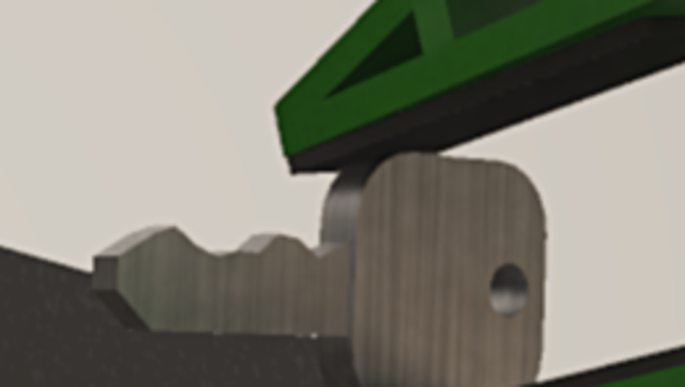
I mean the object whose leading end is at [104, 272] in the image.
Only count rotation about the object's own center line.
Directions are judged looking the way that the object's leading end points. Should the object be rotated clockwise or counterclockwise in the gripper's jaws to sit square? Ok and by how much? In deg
Clockwise, 13°
